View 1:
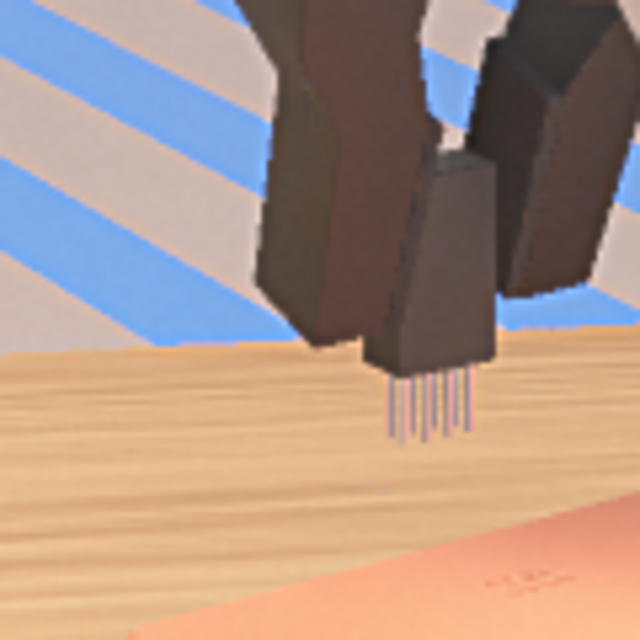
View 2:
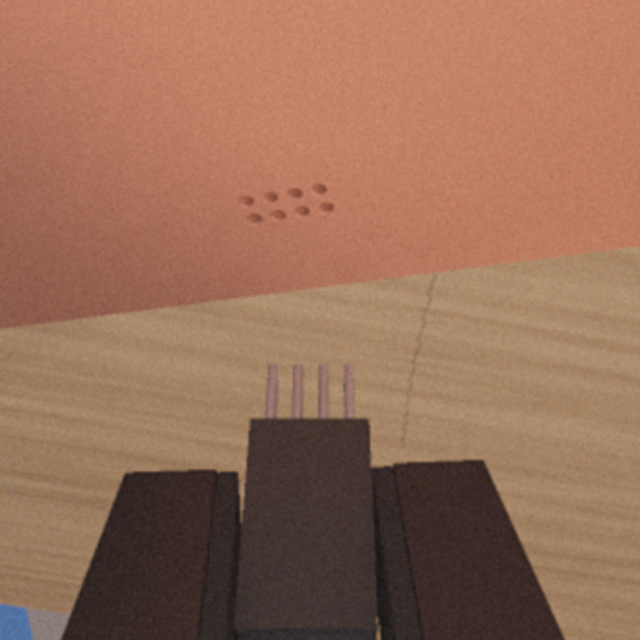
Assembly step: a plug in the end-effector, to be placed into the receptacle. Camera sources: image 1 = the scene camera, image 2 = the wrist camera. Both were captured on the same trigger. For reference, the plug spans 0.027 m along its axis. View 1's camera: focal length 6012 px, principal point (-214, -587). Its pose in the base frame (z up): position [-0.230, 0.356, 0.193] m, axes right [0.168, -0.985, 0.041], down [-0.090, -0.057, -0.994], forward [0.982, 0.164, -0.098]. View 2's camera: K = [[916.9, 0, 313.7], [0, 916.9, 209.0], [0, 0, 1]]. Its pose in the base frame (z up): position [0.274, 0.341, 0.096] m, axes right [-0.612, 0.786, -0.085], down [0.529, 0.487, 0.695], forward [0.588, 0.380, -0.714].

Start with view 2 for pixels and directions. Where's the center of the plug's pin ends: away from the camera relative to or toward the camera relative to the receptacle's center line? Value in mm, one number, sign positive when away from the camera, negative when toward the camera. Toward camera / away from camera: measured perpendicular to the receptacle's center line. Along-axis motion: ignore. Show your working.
View 2: tip at (311, 374), receptacle at (286, 204)
View 1: tip at (428, 434), receptacle at (529, 581)
Let g be the gap along the axis, d the offset away from view 2's camera, and s the offset to the right in view 2
s ≈ 4.6 mm
In view 2 it looks 16.5 mm out along the axis: 0.7 g + 0.71 d - 0.03 s = 16.5
In view 1 it looks 13.0 mm out along the axis: 0.96 g + 0.24 d - 0.14 s = 13.0
Solving: g = 11.1 mm, d = 12.5 mm
Answer: 12.5
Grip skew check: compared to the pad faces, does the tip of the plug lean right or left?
right
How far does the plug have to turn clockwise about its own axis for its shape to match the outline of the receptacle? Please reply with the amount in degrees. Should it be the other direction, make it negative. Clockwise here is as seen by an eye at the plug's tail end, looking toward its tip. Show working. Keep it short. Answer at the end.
Across its tip, its midline runs from (269, 374) to (352, 374)
Matched to the receptacle, that would run from (271, 380) to (351, 367)
So it's rolled about 16° clockwise
Answer: -16
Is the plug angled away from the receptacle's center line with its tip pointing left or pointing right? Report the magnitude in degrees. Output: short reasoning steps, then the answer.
Tip at (311, 374)
20 mm back along its center line: (307, 565)
If it were straight, that would be at (290, 566)
The difference has a component of 16.8 px right
At about 11.72 px/mm, that's 16.8 / 11.72 = 1.4 mm
Its tail end leans asin(1.4 / 20) = 4° that way, so its tip points left
Answer: 4 degrees left
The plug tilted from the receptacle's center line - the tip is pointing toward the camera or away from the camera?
away
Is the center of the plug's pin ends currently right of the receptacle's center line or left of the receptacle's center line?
right
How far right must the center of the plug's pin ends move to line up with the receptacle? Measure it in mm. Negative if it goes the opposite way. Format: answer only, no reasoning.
-4.6
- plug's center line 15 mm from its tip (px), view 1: (429, 283)
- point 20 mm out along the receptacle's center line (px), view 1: (540, 373)
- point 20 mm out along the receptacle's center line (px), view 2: (261, 368)
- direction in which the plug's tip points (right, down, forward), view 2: [0.01, -0.68, 0.73]
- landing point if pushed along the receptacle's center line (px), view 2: (319, 290)
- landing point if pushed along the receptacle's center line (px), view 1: (422, 547)
